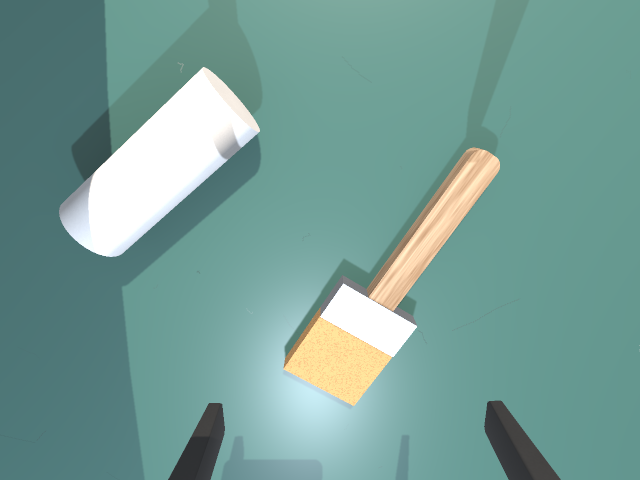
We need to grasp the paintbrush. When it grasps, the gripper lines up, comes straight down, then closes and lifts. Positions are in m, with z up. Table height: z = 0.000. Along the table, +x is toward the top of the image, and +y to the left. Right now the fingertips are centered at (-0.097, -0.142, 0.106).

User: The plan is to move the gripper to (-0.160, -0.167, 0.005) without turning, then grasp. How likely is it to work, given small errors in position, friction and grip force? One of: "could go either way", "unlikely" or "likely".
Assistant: unlikely

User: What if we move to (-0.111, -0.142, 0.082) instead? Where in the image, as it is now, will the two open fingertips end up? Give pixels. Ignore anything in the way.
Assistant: (237, 404) and (462, 402)

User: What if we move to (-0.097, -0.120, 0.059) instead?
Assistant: (201, 348) and (405, 346)
